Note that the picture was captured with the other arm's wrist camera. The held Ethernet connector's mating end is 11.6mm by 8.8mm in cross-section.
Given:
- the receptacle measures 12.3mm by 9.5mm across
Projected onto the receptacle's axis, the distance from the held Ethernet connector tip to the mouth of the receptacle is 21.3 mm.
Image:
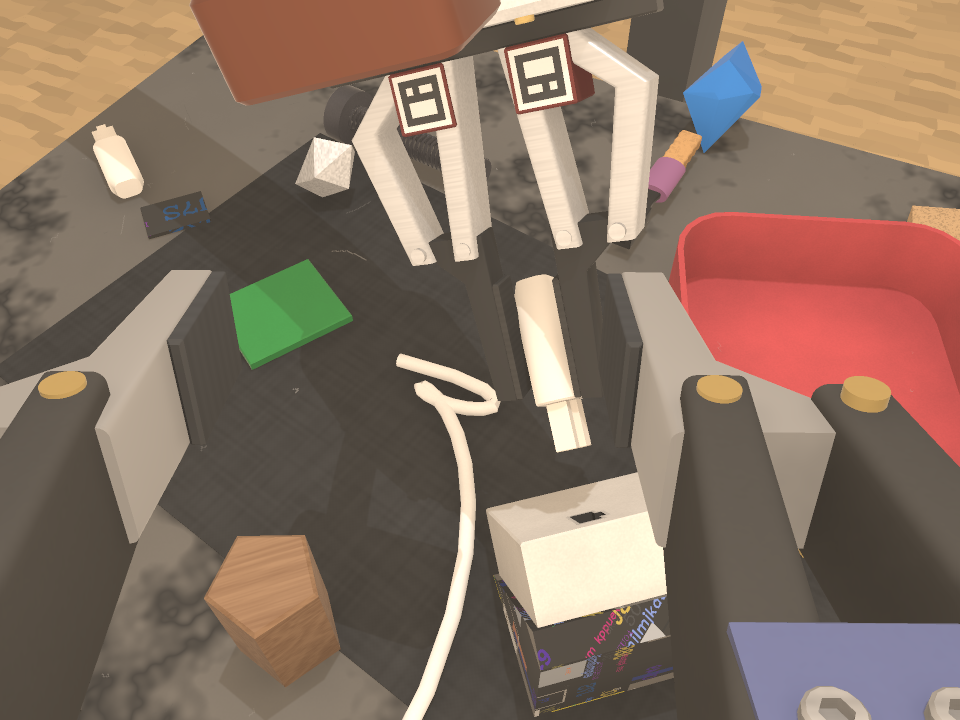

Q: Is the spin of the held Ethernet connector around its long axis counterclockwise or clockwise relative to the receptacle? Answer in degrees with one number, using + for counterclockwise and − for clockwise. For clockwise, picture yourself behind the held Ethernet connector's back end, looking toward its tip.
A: -32

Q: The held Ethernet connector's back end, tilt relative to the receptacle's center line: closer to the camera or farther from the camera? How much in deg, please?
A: 7 degrees farther

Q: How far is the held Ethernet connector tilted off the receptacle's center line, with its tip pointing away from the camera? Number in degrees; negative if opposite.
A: -7

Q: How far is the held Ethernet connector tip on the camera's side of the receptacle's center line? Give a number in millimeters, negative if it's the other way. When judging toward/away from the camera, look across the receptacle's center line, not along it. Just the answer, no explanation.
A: -1.4
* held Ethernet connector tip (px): (572,449)
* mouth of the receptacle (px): (585,517)
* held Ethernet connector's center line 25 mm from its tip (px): (555,370)
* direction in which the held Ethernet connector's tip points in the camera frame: [0.21, 0.97, -0.12]
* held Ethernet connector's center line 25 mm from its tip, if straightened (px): (555,370)
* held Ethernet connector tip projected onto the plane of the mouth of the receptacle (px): (586,516)
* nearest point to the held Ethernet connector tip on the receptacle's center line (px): (571,450)
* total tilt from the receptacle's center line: 7 degrees
